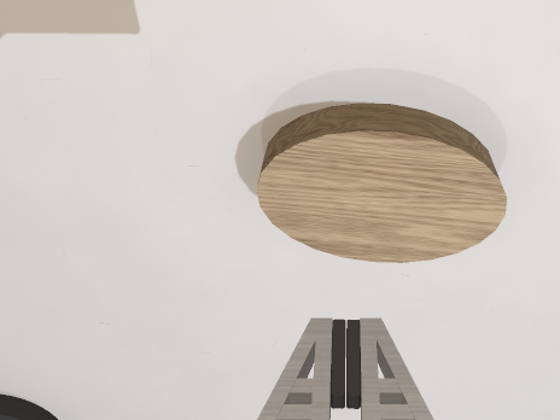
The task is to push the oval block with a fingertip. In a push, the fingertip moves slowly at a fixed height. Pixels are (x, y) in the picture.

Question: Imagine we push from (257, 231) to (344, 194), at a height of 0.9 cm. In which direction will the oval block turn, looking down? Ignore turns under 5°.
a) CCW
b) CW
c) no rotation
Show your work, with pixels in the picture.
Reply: In the picture, it goes mostly right.
The center of mass is at (381, 186). Projected to the push's height, it's at (381, 179).
The push's line passes through the center of mass.
Pushing right, through the center of mass, slides it with almost no turn.
Answer: c
